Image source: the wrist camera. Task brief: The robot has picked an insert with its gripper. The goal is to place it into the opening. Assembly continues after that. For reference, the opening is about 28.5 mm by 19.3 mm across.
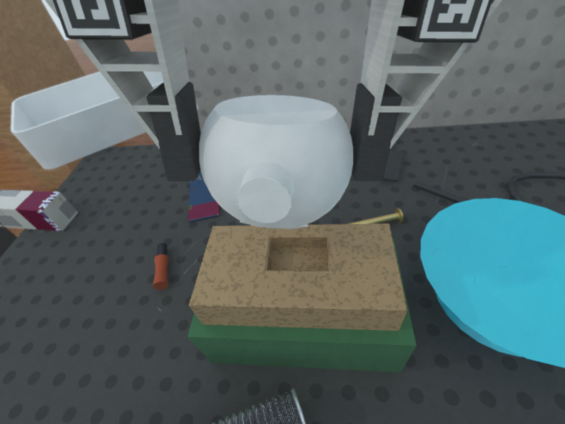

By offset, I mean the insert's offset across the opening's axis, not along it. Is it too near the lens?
No
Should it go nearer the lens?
Yes
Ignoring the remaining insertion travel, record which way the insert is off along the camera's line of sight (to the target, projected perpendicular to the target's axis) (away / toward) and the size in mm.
Away, 3 mm
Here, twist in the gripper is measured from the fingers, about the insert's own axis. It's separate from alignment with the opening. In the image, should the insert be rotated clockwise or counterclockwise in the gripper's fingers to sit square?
counterclockwise
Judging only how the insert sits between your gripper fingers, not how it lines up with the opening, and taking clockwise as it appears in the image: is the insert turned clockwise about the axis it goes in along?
Yes
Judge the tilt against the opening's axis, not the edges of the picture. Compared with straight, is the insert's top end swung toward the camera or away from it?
The top end is swung away from the camera.
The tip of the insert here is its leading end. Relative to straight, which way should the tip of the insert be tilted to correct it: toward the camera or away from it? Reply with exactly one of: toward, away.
away
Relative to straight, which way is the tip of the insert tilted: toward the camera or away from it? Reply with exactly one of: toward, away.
toward
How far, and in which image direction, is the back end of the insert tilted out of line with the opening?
8° to the right
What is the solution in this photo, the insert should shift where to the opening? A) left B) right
B
